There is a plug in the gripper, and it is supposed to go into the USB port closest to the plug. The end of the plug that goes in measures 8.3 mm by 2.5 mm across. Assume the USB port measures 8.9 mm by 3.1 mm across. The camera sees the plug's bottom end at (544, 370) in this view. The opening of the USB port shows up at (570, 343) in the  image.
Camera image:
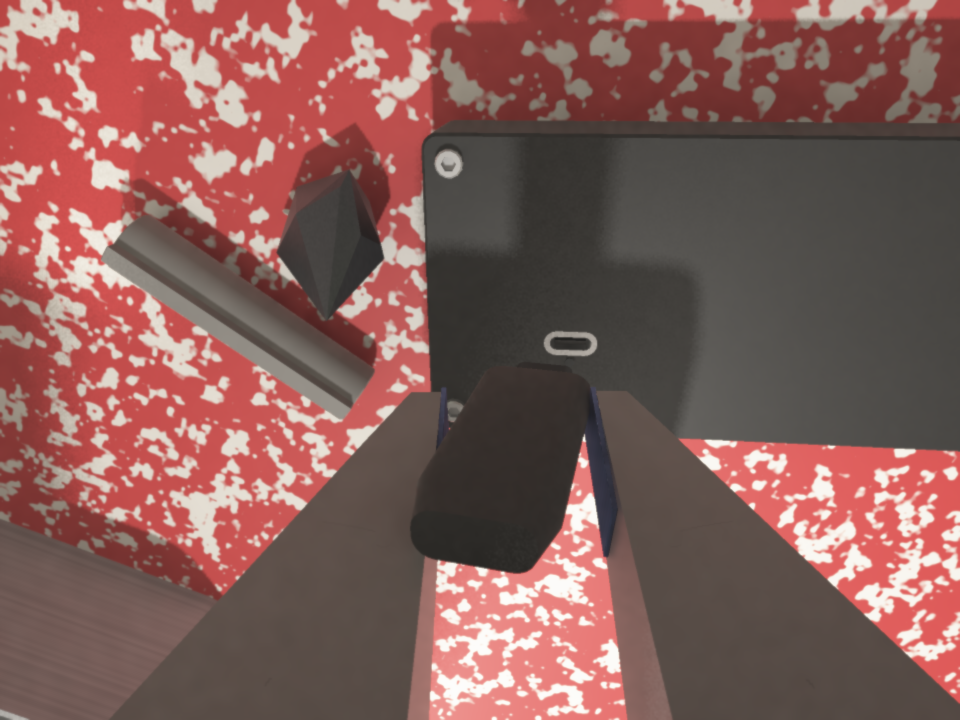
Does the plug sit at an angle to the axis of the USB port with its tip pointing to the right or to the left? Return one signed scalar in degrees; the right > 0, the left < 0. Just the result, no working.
9
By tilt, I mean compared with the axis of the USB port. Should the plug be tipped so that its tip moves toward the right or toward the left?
Its tip should move toward the left.
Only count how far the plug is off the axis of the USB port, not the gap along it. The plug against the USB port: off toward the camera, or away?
toward the camera
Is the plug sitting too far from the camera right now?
No
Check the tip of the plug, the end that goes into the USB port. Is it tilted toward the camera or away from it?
Away from it
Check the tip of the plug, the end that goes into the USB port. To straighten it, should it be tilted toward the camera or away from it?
Toward the camera
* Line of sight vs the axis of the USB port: 24°
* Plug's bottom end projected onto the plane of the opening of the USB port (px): (545, 281)
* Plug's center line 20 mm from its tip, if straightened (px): (544, 444)
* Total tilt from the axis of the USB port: 10°
